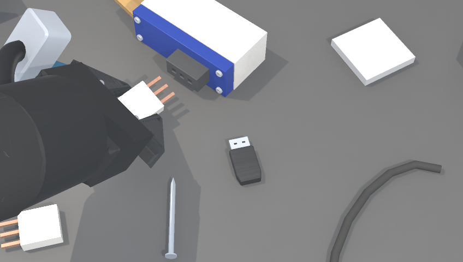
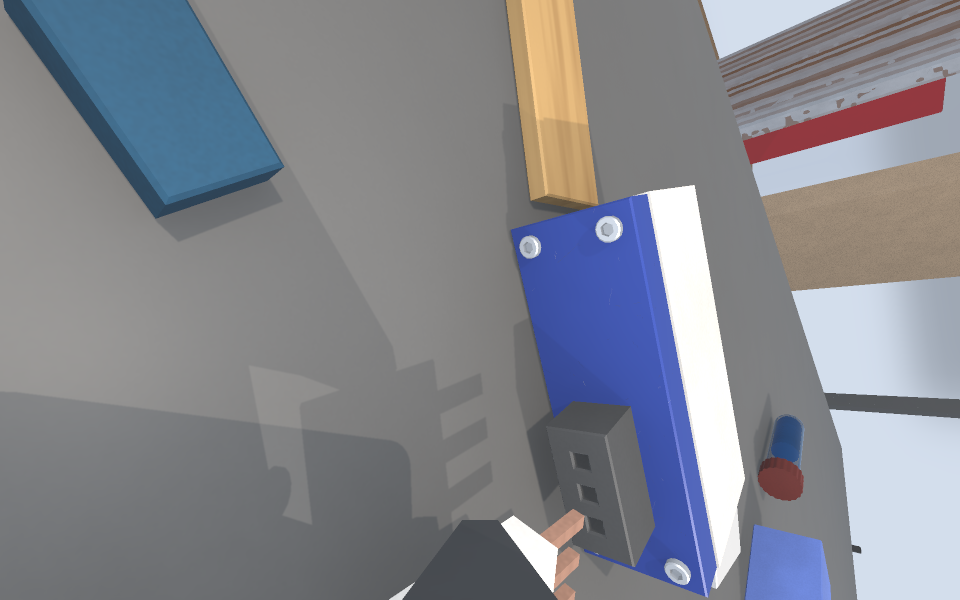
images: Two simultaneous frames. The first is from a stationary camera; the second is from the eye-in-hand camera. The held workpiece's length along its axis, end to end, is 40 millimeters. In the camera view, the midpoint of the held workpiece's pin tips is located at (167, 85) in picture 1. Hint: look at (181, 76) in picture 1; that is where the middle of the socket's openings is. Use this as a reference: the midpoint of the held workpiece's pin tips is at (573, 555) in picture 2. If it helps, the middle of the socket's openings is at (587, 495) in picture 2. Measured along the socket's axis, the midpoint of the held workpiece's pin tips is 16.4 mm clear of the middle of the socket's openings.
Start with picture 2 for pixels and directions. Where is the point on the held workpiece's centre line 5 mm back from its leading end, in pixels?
(557, 570)

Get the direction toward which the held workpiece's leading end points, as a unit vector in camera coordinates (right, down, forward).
[0.72, -0.08, 0.68]

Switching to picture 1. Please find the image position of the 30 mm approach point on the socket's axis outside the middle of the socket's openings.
(154, 100)

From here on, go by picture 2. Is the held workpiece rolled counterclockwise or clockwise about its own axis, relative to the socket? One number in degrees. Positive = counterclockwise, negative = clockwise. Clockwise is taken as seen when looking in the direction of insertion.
-15

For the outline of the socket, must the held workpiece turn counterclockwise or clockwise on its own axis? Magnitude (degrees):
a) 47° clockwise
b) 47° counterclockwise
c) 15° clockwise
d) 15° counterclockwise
d

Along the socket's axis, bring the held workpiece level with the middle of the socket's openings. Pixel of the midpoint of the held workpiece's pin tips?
(609, 502)

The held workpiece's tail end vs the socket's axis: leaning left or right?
Left

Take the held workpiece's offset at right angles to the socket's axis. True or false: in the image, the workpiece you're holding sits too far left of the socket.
False

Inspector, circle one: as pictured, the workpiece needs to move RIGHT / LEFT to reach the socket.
Left

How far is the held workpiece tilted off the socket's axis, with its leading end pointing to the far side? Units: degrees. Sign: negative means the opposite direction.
+6

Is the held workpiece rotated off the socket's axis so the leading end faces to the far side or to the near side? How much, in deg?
Far side, 6°

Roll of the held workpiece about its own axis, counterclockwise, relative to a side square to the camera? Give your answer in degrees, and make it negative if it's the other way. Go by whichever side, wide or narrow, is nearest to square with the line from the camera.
+29

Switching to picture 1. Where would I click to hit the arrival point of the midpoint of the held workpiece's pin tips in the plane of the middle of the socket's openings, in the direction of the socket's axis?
(181, 72)

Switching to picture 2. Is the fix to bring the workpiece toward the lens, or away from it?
Away from the lens, 3 mm.

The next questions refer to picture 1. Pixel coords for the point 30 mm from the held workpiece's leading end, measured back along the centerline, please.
(134, 108)

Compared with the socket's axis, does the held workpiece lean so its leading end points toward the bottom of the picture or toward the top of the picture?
Down
